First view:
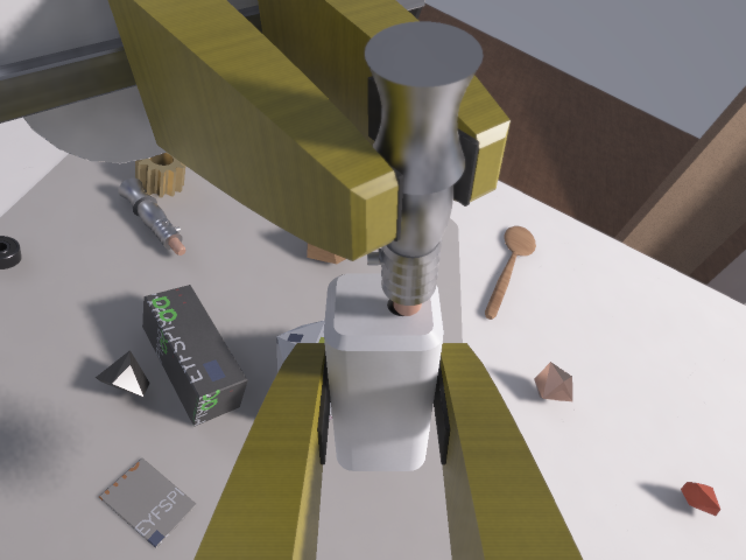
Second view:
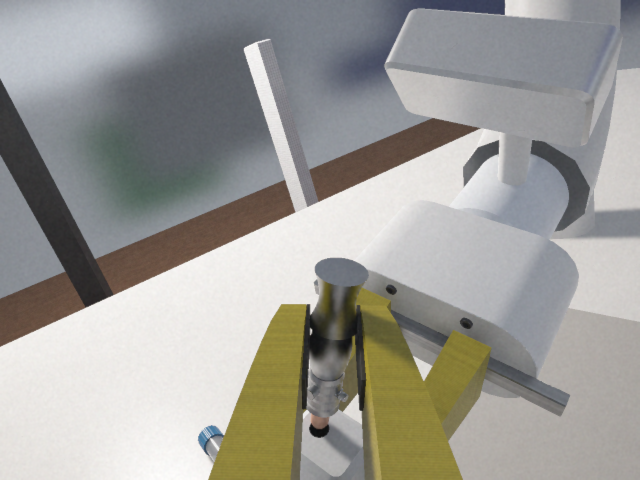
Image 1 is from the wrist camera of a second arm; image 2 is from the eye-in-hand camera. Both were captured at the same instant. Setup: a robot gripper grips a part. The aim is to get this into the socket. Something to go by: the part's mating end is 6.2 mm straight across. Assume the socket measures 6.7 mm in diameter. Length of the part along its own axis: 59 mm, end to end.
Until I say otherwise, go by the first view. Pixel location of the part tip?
(407, 307)
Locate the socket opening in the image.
(402, 305)
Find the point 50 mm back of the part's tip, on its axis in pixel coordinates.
(419, 114)
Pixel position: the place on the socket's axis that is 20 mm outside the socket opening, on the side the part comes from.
(406, 234)
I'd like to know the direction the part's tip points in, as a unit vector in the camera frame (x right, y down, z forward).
[0.02, 0.59, 0.81]
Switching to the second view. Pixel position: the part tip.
(319, 423)
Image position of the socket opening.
(319, 428)
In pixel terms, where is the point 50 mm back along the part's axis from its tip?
(337, 299)
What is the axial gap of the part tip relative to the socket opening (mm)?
0.5 mm
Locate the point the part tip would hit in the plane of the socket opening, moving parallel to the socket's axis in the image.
(319, 424)
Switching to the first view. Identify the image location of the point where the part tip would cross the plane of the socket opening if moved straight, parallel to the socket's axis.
(407, 309)
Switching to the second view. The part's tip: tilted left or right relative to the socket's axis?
Left
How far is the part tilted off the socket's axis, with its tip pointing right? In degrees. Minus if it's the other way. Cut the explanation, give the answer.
-7
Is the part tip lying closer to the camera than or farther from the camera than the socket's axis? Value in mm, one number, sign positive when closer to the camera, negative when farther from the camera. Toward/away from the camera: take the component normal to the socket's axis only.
-1.5
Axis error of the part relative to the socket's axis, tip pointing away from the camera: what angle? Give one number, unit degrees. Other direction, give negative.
-7
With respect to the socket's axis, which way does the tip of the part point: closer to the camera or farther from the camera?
Closer
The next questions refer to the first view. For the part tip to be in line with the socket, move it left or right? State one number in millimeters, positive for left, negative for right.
1.1
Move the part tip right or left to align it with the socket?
Left
